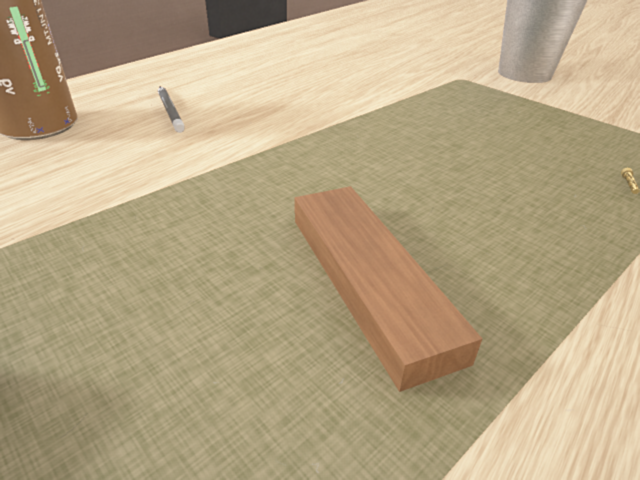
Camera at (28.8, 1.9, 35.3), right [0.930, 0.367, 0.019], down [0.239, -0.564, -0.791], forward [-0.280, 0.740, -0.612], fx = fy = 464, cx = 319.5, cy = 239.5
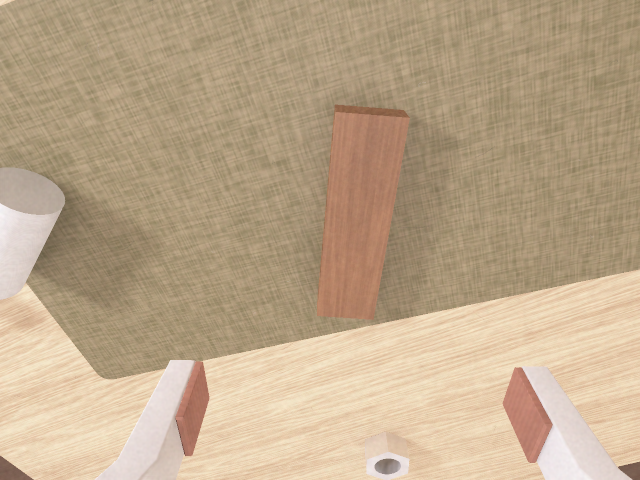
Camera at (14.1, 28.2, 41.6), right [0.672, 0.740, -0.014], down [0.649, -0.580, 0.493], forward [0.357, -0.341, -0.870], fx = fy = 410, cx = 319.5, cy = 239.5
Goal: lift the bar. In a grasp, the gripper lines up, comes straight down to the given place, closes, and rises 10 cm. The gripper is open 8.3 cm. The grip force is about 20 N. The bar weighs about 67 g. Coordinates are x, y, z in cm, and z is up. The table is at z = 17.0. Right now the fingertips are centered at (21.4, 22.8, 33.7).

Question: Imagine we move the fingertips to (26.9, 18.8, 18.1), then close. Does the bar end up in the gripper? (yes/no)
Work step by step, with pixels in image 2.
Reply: Open fingertips: (288, 269) and (408, 271)
Their height above the table: 1.1 cm
Way in: clear.
The fingers overlap it by 0.9 cm from their tips.
Width at the pads: 4.1 cm
Once gripped, the pads press on it head-on.
Weight: about 67 g
Center of mass: (356, 223), 3.7 cm horizontally from the middle of where it's gripped
The pads can hold that.
Answer: yes

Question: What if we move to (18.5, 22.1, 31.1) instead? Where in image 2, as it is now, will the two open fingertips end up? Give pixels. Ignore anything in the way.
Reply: (142, 275) and (409, 279)

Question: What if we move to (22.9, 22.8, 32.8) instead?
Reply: (250, 380) and (519, 385)
